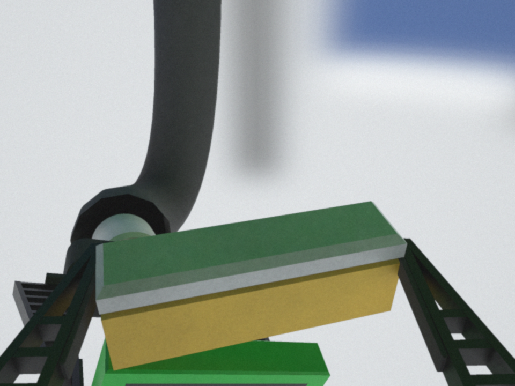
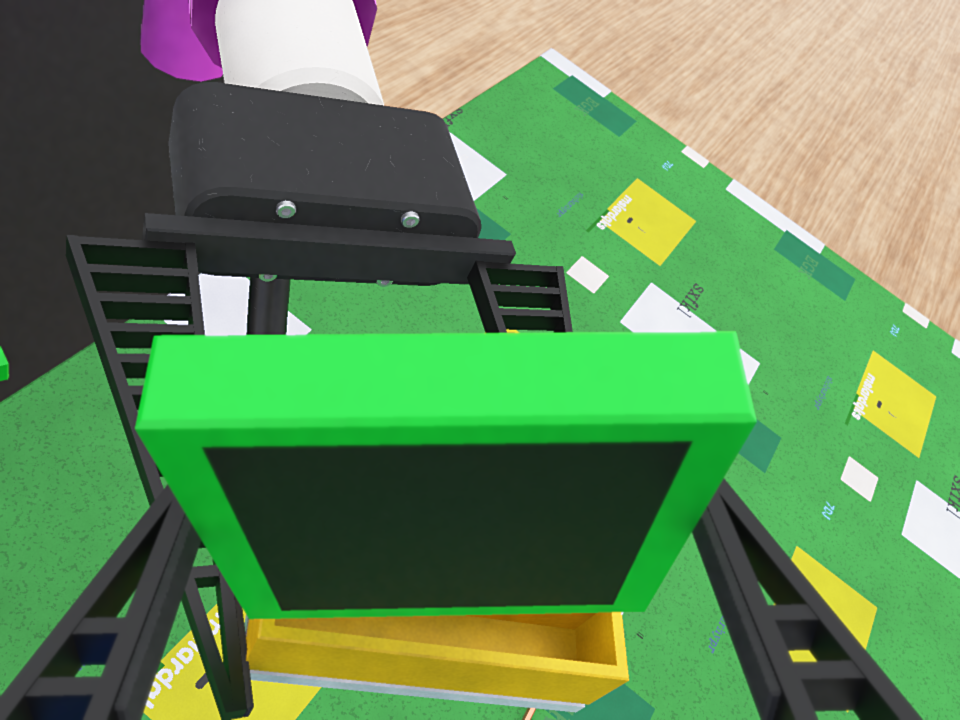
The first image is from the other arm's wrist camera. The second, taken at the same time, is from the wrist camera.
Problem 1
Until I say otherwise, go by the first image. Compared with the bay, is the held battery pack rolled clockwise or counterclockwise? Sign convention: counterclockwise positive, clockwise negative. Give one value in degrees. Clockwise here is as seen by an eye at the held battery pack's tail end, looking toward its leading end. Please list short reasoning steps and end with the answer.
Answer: Across its leading end, its midline runs from (108, 351) to (322, 357)
Matched to the bay, that would run from (108, 354) to (321, 354)
So it's rolled about 2° counterclockwise
Answer: 2
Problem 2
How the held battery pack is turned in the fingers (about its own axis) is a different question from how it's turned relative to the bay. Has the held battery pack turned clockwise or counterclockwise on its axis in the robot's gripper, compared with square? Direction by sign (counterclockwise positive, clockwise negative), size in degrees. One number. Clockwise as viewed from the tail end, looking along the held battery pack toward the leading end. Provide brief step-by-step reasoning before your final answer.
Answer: Across its leading end, its midline runs from (108, 351) to (322, 357)
Square in the fingers, that would run from (108, 351) to (322, 357)
So it's rolled about 0°
Answer: 0
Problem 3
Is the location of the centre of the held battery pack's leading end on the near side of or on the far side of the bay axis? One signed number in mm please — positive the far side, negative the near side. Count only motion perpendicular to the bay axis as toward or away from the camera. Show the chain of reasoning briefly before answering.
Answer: The first image: leading end at (225, 354), bay at (252, 313)
The second image: leading end at (448, 582), bay at (455, 613)
Let g be the gap along the axis, d the offset away from the first image's camera, and s the offset to the right in the first image
s ≈ -7.7 mm
In the first image it looks 11.8 mm out along the axis: 0.66 g - 0.75 d - 0.03 s = 11.8
In the second image it looks -4.7 mm across the axis (right is positive): 0.81 d + 0.58 s = -4.7
Solving: g = 17.2 mm, d = -0.3 mm
Answer: -0.3
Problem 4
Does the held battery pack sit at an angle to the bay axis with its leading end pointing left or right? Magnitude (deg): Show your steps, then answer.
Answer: Leading end at (225, 354)
10 mm back along its center line: (215, 375)
If it were straight, that would be at (226, 375)
The difference has a component of 11.0 px left
At about 3.31 px/mm, that's 11.0 / 3.31 = 3.3 mm
Its tail end leans asin(3.3 / 10) = 19° that way, so its leading end points right
Answer: Right, 19°
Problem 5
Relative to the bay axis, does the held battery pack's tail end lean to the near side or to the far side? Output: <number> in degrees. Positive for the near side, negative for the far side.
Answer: 1
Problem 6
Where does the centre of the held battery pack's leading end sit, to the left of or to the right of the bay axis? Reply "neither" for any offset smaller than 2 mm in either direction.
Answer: Left
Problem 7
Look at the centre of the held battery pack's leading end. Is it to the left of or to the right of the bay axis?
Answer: Left
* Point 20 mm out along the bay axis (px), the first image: (251, 359)
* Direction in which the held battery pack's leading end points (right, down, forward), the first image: [0.34, -0.79, -0.51]
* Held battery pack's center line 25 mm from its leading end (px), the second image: (448, 526)
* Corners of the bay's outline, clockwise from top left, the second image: (282, 556), (610, 602), (617, 665), (274, 625)
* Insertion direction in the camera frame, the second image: [-0.35, 0.56, 0.75]
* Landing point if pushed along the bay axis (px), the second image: (418, 615)
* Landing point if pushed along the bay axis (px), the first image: (223, 314)
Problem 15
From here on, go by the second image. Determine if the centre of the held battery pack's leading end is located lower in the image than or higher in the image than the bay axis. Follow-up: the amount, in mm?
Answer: Lower, 1.6 mm
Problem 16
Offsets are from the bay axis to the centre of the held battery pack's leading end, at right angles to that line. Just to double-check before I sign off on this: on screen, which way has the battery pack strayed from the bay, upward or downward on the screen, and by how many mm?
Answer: Downward, 1.6 mm
